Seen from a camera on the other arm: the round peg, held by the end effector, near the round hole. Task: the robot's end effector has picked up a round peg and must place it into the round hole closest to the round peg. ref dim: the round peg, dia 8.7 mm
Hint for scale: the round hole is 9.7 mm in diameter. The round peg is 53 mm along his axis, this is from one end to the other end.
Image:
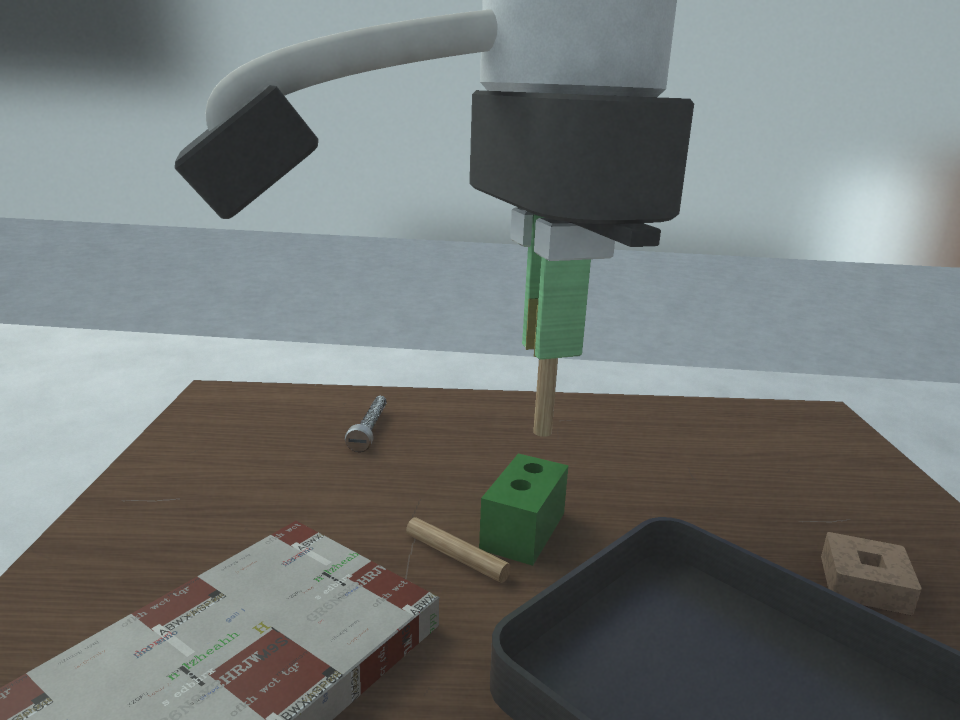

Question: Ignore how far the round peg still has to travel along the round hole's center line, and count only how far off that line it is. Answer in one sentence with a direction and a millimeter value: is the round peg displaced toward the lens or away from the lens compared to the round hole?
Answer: It is displaced 3.0 mm away from the lens.
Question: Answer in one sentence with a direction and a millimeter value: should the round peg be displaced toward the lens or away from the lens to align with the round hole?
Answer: It should be displaced 3.0 mm toward the lens.
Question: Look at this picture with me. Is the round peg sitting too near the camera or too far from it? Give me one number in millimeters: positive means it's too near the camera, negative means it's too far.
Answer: -3.0 mm
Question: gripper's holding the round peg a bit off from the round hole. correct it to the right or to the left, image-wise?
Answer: to the left
